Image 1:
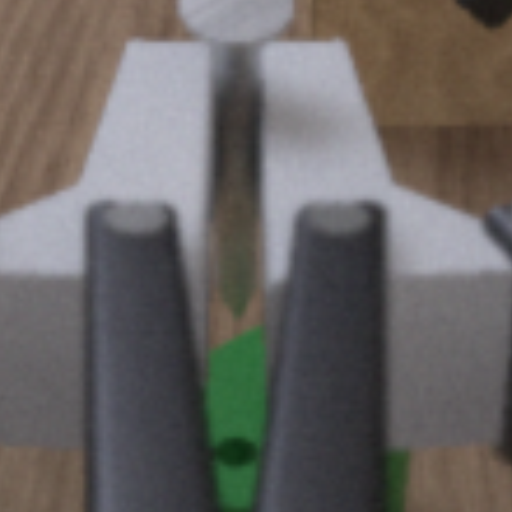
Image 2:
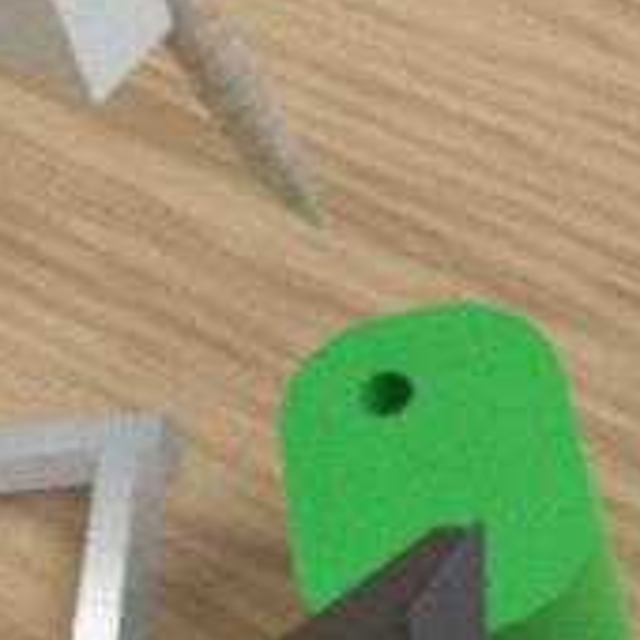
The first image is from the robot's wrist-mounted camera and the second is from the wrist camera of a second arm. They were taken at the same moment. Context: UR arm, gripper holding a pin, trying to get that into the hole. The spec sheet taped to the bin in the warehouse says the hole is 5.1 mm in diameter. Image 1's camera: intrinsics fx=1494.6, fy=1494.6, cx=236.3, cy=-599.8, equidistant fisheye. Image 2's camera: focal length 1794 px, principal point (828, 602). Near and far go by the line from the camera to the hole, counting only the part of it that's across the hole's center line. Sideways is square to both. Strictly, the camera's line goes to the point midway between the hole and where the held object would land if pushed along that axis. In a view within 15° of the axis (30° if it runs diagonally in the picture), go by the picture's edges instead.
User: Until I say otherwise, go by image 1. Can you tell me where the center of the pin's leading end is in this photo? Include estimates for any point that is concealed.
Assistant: (236, 317)

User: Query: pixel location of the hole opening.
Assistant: (235, 452)

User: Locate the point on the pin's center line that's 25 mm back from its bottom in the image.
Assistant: (236, 183)

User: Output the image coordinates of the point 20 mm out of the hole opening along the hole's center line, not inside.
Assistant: (236, 336)

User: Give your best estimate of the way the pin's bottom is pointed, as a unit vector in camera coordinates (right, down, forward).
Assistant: [0.00, 0.93, 0.36]

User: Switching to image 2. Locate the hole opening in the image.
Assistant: (385, 393)

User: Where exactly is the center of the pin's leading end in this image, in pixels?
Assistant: (319, 227)

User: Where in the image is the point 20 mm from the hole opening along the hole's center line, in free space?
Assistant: (322, 246)

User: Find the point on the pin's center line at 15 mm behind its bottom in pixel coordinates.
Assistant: (222, 75)

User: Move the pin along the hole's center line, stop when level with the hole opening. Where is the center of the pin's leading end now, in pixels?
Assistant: (390, 395)

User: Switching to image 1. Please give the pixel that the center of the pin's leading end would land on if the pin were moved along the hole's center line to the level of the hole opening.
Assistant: (235, 448)

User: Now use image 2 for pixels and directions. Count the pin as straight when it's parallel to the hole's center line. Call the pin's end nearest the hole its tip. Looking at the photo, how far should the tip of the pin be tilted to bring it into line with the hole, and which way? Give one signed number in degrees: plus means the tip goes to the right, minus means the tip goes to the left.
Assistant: -8.4°

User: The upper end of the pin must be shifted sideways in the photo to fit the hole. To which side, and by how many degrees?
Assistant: Right, 8.4°

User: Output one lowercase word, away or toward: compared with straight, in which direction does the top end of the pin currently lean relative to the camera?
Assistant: away

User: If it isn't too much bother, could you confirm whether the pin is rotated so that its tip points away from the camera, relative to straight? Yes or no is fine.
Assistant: No
